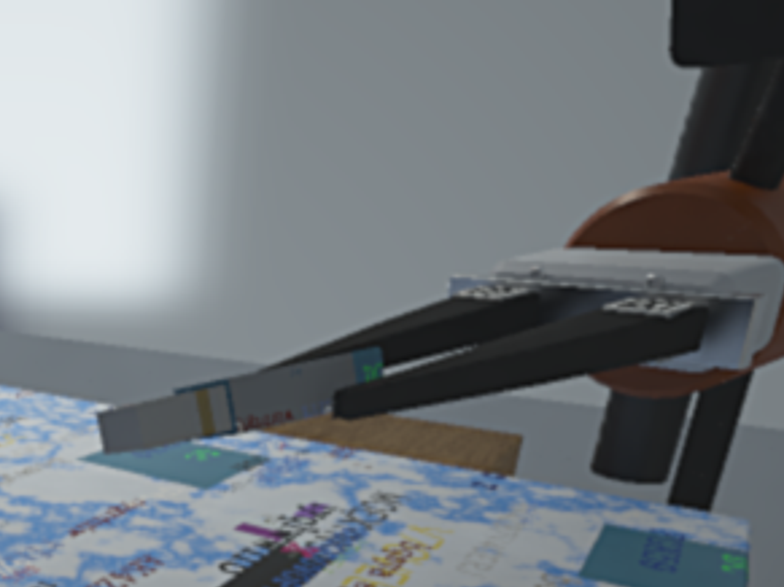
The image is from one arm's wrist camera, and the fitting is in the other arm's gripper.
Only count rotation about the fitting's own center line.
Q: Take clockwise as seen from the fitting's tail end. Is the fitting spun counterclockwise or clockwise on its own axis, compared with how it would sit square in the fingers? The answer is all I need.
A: Clockwise
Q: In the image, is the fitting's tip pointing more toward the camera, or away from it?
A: Toward
